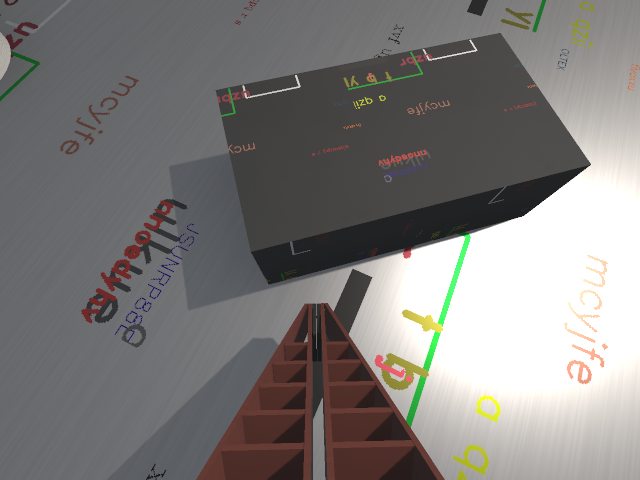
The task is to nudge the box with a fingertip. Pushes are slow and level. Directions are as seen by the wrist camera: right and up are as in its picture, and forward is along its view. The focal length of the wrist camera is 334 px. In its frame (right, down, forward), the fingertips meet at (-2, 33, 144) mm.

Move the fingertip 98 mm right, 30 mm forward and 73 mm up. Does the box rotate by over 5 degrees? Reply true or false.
true
